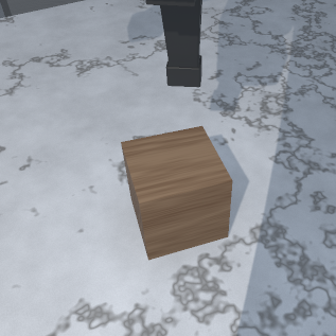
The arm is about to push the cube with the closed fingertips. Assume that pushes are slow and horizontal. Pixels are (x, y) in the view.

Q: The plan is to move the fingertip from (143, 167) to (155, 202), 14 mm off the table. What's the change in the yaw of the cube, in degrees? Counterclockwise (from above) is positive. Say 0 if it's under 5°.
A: 25
